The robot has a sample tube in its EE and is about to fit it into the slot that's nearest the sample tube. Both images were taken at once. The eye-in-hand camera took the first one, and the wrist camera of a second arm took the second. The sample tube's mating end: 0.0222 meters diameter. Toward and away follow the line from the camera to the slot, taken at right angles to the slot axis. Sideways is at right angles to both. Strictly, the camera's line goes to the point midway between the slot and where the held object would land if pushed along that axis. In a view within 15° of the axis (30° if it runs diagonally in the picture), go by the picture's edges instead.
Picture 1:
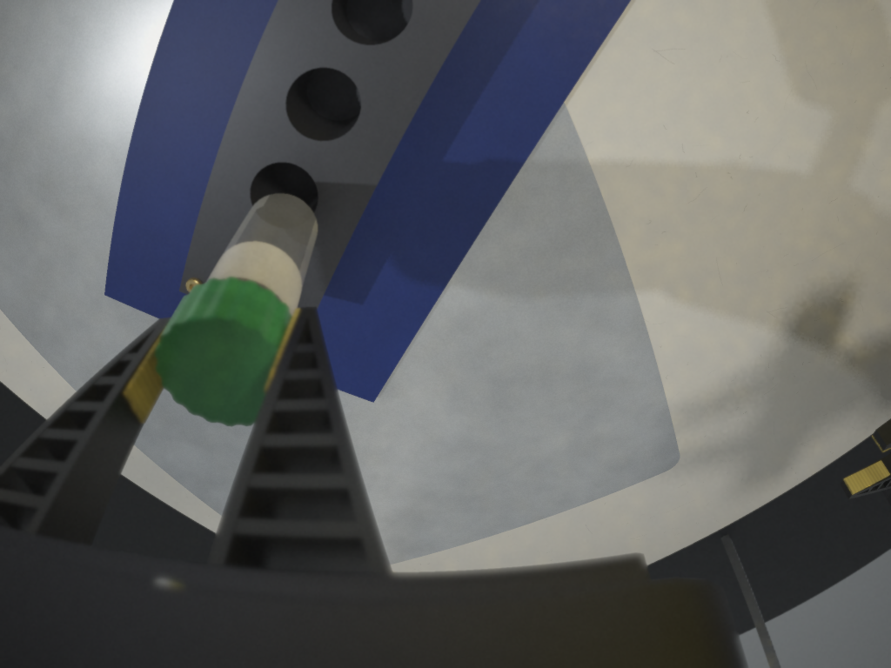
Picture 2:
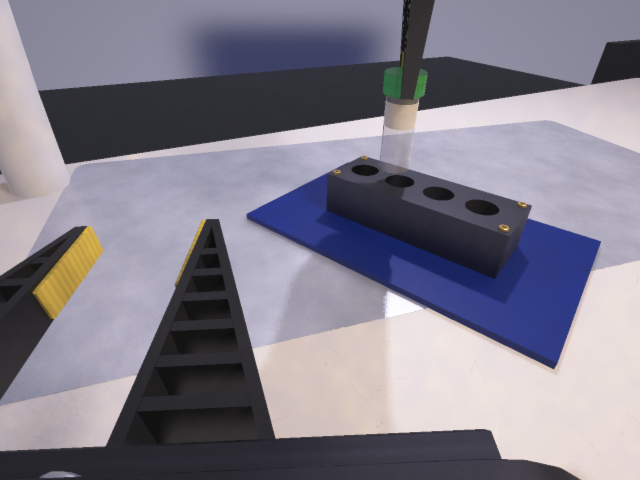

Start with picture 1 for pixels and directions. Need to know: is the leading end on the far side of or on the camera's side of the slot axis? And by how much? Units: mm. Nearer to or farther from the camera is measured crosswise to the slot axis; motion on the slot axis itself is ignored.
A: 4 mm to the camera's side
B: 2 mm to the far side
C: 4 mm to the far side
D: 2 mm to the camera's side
C
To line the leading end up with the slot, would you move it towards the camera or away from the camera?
Towards
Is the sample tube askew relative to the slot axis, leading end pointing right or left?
Left
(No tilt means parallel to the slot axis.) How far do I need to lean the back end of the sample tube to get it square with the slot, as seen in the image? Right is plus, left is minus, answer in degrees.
-2°
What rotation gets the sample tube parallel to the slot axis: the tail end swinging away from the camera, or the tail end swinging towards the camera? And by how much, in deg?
Away, 2 deg
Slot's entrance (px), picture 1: (283, 195)
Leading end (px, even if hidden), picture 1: (282, 226)
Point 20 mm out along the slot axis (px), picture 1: (267, 220)
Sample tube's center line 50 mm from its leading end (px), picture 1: (242, 319)
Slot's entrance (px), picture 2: (399, 181)
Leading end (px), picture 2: (393, 168)
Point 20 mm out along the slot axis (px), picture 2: (403, 156)
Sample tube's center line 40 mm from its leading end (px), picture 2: (400, 116)
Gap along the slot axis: 11 mm
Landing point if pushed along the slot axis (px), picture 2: (391, 181)
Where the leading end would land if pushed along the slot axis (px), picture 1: (290, 212)
